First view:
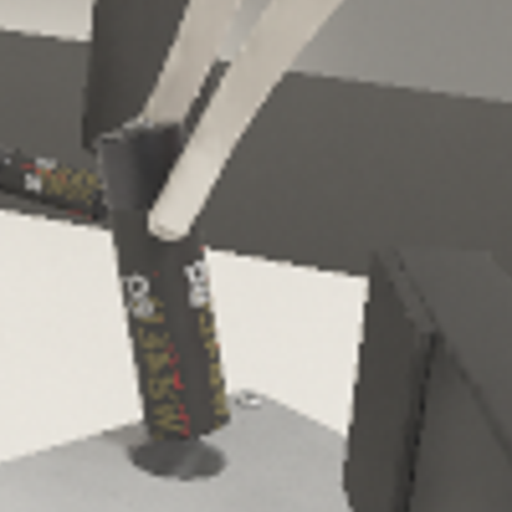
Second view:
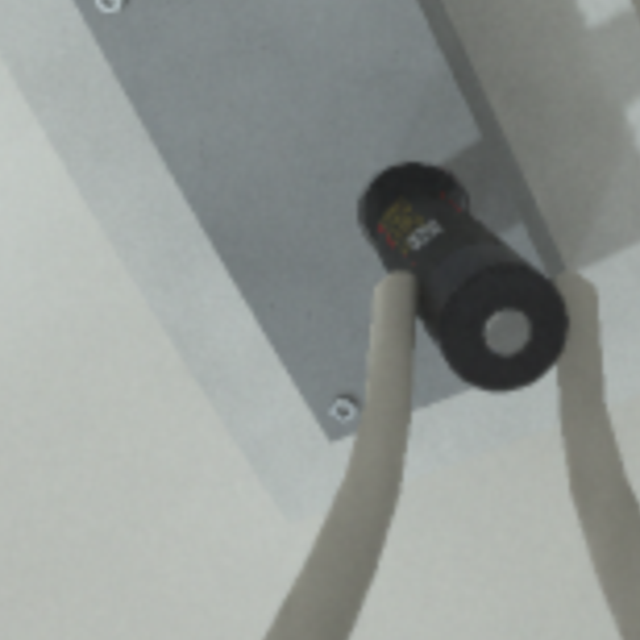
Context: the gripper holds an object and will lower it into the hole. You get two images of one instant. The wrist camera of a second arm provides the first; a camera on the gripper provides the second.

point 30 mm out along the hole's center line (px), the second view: (401, 302)

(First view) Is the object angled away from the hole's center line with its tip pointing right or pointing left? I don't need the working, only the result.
right

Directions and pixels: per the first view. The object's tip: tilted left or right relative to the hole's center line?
right
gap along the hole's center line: 4.5 mm
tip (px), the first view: (188, 428)
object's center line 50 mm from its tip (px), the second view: (505, 330)

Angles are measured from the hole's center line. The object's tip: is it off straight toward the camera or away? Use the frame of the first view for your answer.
Toward, by 8°.

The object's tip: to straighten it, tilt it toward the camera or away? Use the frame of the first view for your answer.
Away, by 8°.
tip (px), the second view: (423, 238)
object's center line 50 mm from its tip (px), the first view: (139, 129)
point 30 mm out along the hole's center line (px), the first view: (196, 288)
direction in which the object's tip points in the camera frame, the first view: [0.20, 0.92, 0.33]
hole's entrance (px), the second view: (414, 213)
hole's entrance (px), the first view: (176, 456)

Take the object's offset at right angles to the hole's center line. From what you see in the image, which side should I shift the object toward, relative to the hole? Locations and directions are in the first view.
The left

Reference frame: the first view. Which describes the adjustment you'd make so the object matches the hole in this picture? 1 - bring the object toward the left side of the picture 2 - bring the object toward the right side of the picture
1

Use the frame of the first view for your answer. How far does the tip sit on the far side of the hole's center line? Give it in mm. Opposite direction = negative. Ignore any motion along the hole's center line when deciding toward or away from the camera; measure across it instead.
2.2

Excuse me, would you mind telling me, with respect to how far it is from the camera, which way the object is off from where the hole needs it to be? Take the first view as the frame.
Too far from the camera
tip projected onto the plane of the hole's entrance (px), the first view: (185, 452)
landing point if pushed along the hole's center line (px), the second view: (424, 226)
